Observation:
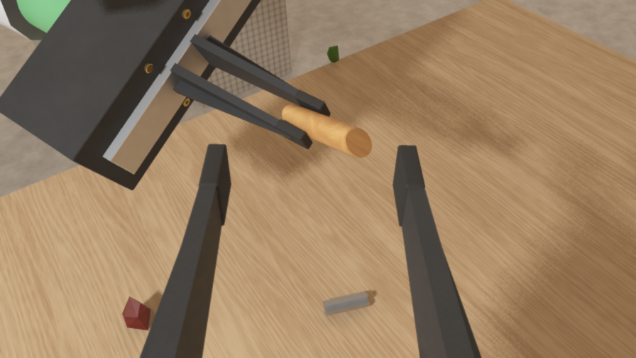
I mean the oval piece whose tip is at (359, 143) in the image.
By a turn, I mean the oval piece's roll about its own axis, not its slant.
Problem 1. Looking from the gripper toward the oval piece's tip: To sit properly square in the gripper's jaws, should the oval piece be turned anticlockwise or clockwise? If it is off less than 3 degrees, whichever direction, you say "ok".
anticlockwise

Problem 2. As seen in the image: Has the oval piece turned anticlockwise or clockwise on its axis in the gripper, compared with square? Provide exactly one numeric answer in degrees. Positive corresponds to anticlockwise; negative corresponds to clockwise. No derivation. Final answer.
+8

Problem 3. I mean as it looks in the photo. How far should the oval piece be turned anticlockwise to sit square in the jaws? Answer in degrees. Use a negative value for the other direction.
-8

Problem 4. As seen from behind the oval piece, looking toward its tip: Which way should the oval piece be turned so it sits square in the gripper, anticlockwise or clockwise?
anticlockwise
